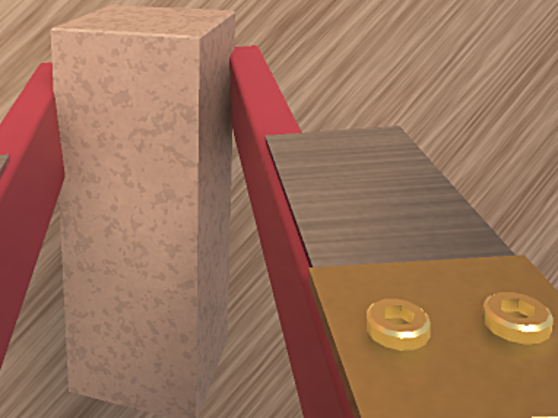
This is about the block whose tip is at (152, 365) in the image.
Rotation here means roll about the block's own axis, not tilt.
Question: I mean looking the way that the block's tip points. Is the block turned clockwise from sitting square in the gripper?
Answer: Yes
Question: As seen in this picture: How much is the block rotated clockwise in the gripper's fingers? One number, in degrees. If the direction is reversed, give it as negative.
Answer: 18
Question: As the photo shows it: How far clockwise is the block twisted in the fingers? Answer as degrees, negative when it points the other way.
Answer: 18
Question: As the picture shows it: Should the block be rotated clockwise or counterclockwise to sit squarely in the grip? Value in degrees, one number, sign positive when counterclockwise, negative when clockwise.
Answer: 18
